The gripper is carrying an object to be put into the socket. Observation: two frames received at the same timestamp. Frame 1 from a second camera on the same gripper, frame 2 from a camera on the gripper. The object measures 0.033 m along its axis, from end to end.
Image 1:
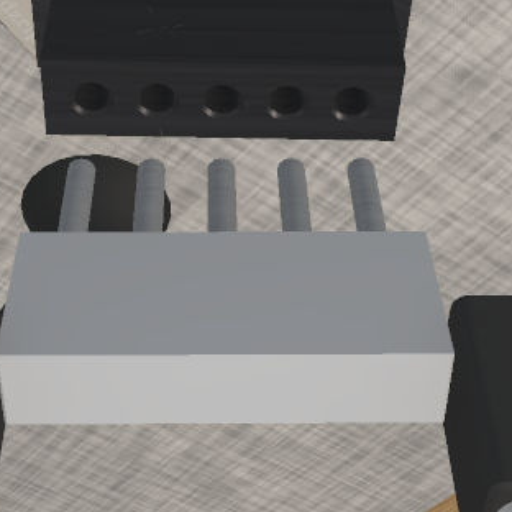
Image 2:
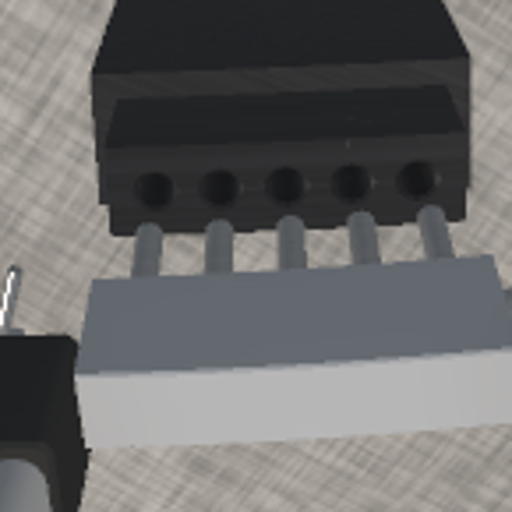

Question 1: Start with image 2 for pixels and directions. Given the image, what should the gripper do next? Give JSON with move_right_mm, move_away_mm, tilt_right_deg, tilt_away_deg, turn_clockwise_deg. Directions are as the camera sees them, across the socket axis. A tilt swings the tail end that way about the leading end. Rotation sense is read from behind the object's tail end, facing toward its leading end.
{"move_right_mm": -0.1, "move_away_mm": 0.1, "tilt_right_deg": 0, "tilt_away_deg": -6, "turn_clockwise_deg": 1}
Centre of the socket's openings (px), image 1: (221, 101)
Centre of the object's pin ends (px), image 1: (221, 169)
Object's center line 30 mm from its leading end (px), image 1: (224, 364)
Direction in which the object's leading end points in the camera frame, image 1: [-0.01, -0.55, 0.83]
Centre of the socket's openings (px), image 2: (286, 186)
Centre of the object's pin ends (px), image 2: (290, 227)
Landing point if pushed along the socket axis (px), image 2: (287, 186)
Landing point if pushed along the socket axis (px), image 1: (220, 101)
